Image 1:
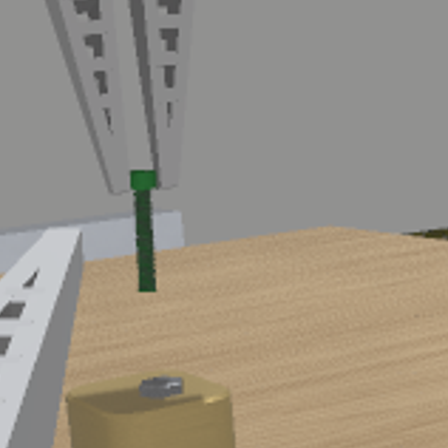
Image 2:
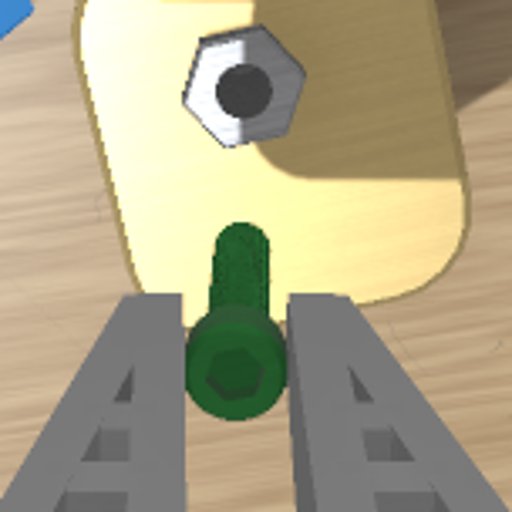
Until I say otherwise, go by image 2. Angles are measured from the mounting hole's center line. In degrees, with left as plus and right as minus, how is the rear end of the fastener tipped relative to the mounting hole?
+3°

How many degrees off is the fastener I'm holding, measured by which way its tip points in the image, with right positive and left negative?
3°

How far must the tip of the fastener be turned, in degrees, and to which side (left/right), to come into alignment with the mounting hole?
3 degrees, left

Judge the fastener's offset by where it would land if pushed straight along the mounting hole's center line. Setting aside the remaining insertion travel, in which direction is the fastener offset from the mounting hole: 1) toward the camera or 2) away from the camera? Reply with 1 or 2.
2

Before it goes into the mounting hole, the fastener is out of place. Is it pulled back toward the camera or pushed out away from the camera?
Pushed out

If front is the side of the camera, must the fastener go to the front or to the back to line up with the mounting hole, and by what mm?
To the front, 8.3 mm.

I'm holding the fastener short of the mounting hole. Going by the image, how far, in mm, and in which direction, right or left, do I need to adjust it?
1.6 mm, right

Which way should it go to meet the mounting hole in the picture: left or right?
Right
